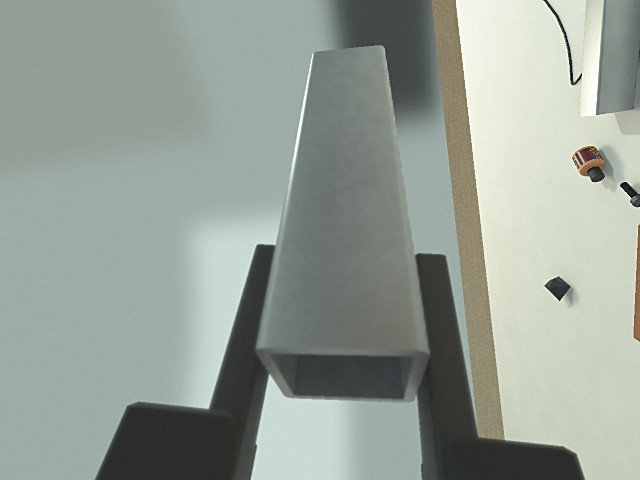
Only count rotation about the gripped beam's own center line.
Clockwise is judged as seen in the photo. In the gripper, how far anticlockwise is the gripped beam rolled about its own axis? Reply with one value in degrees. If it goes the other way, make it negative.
5
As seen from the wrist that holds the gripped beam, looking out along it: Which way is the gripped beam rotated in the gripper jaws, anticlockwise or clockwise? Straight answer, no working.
anticlockwise
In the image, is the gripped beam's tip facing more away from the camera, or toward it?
away
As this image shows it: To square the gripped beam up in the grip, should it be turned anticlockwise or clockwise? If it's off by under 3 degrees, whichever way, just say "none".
clockwise
